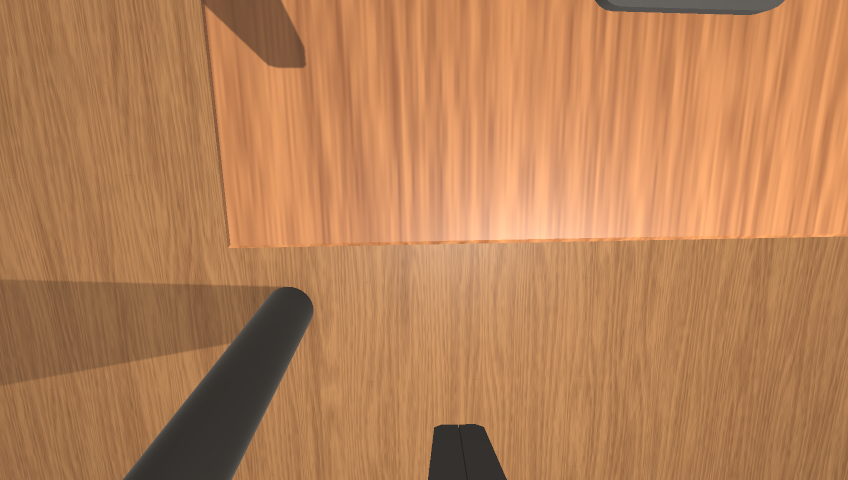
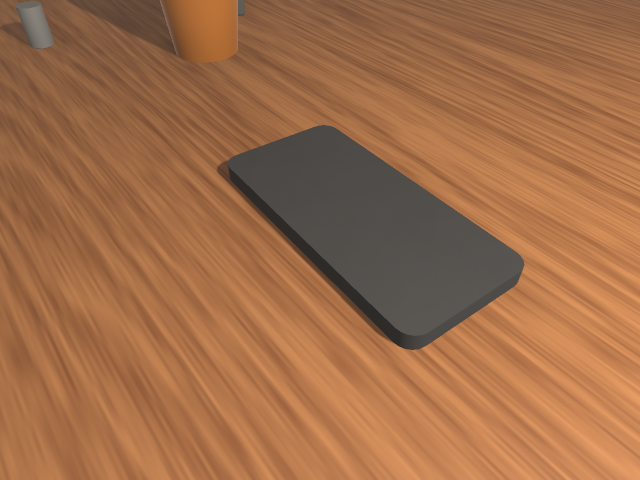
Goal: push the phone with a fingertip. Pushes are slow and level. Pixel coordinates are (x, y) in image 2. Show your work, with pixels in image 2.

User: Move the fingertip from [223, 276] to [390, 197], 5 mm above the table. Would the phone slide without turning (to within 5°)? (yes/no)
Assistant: Center of mass: [358, 212]
The line of the push goes through the center of mass.
That leaves almost no lever to turn it.
Answer: yes
